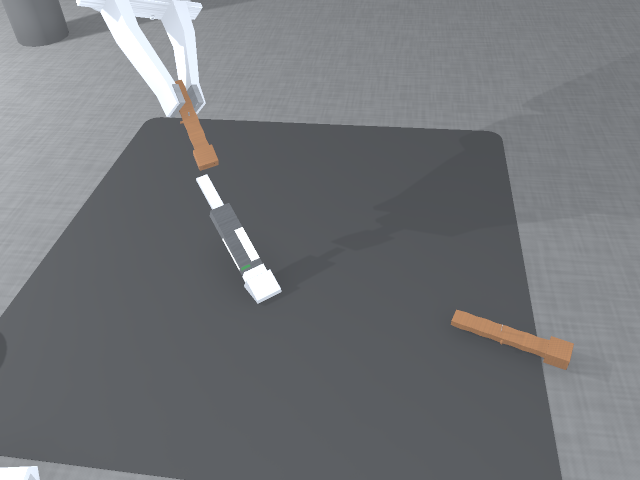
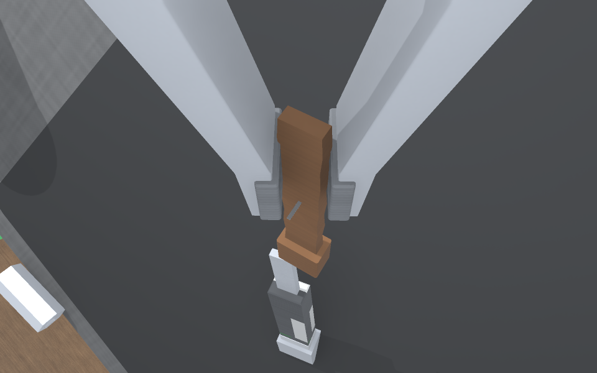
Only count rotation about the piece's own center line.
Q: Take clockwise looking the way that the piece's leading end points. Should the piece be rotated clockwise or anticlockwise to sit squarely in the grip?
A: Anticlockwise
